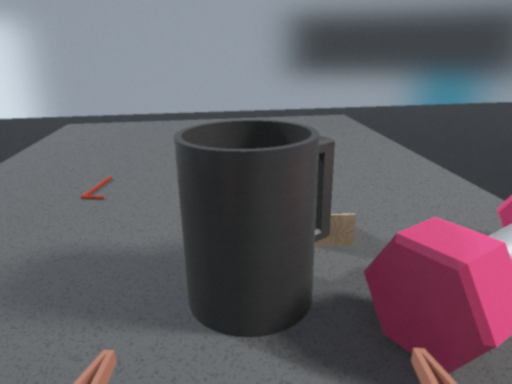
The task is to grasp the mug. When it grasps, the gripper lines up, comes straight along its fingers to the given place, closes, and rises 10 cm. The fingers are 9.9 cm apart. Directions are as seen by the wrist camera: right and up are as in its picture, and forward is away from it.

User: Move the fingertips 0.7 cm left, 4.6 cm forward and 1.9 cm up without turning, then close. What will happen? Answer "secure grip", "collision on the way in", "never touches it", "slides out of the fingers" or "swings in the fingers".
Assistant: never touches it

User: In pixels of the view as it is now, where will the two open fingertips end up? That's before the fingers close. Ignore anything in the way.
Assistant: (135, 272) and (354, 271)

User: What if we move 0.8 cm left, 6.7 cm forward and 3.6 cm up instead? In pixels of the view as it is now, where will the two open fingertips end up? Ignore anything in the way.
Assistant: (146, 228) and (342, 227)

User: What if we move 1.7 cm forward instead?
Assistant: (131, 337) and (394, 335)
